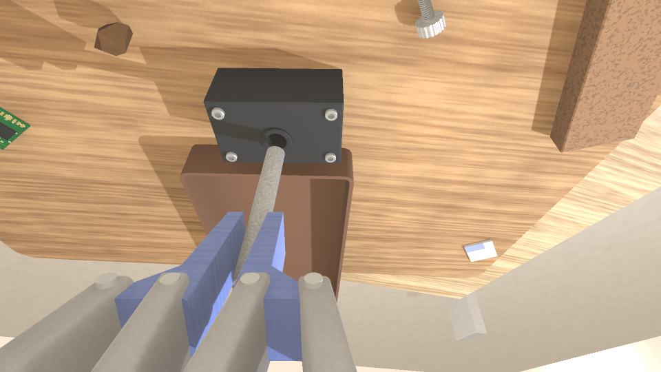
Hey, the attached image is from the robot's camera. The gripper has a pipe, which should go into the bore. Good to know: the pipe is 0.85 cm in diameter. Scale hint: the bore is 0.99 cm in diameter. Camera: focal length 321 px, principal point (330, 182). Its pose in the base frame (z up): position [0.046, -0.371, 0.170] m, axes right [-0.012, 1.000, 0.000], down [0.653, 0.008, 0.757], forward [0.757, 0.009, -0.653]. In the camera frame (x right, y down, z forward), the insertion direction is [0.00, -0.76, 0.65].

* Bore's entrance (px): (276, 142)
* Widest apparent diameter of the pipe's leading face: 18 px
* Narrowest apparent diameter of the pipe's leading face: 13 px
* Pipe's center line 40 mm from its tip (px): (259, 223)
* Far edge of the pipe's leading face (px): (274, 158)
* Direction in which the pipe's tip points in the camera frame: [0.05, -0.75, 0.65]
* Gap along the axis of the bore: 7.5 mm
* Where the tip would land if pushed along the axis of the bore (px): (277, 142)

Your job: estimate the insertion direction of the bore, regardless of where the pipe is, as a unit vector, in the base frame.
[0.00, 0.00, -1.00]

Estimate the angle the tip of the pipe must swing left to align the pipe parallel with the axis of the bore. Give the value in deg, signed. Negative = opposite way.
3

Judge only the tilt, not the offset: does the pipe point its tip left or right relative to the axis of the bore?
Right

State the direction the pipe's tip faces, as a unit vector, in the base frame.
[0.00, 0.05, -1.00]

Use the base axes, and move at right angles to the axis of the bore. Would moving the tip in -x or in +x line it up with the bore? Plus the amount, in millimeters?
0.0 mm
